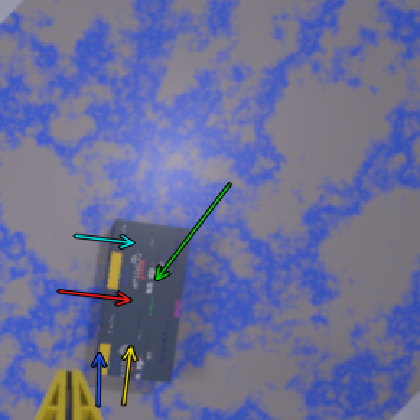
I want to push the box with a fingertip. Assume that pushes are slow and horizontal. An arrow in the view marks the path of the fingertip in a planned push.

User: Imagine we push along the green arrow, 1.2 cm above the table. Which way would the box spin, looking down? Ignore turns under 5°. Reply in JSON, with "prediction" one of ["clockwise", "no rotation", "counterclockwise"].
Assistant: {"prediction": "counterclockwise"}
